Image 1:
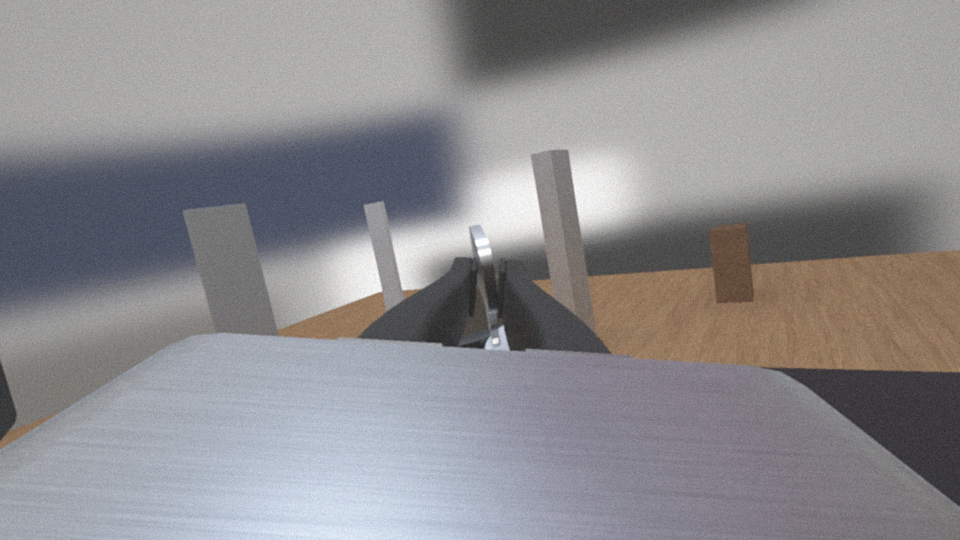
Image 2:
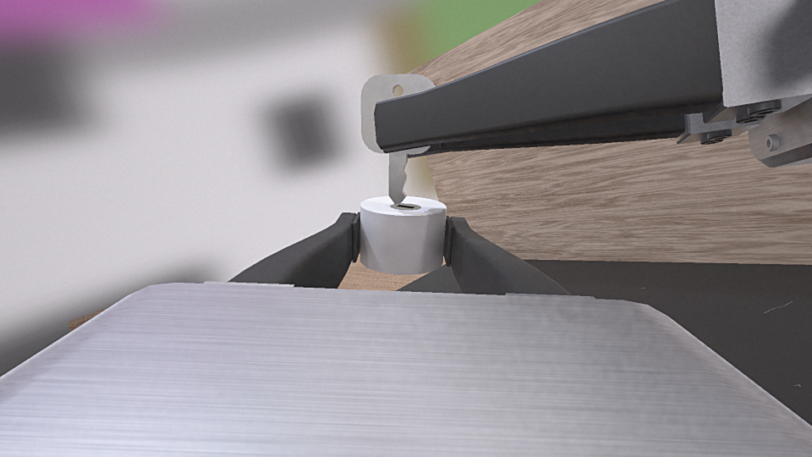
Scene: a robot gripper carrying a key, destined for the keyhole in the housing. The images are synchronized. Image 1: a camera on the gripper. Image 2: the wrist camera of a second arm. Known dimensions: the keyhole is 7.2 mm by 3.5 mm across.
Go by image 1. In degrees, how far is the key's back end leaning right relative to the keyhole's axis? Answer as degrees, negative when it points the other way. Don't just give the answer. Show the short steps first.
Tip at (496, 345)
30 mm back along its center line: (484, 273)
If it were straight, that would be at (482, 275)
The difference has a component of 2.2 px right
At about 2.9 px/mm, that's 2.2 / 2.9 = 0.8 mm
Its back end leans asin(0.8 / 30) = 2° that way, so its tip points left
Final answer: +2
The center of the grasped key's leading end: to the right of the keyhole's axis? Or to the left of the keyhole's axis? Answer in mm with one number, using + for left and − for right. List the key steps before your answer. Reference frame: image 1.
Tip at (496, 345), keyhole at (520, 347)
Gap along the axis ≈ 2.9 mm
Pushed straight in, it lands at (497, 351)
Its miss has a component of 23.1 px left
Scale that way ≈ 2.67 px/mm
Offset = 23.1 / 2.67 = 8.7 mm
Final answer: +8.7
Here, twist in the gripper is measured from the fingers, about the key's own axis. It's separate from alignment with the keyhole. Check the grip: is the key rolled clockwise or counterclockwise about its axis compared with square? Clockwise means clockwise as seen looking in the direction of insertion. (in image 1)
counterclockwise
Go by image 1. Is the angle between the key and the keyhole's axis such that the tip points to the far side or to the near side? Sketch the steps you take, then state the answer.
If it were straight, the key would be seen about 54° from end-on
It's seen about 56° from end-on
Its back end leans 56 - 54 = 2° to the far side, so its tip points to the near side
Final answer: near side
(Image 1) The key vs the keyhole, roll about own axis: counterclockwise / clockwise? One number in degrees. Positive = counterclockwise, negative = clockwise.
+12
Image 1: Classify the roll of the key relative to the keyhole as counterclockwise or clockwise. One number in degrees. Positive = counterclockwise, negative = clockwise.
+12
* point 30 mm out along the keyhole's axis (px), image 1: (508, 278)
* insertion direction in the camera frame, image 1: [0.17, 0.87, 0.45]
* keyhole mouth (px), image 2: (405, 206)
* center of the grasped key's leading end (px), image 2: (398, 203)
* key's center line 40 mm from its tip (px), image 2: (399, 91)
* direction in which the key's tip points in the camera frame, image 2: [-0.01, 0.97, 0.24]
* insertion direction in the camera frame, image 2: [-0.04, 0.96, 0.27]
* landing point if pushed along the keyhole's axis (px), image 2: (397, 211)
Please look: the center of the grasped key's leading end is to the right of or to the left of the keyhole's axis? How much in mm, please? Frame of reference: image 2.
left, 3.0 mm
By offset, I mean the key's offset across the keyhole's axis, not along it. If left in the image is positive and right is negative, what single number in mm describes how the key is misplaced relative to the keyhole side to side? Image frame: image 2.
+3.0 mm
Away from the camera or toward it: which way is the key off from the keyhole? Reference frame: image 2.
toward
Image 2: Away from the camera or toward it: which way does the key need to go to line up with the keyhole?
away
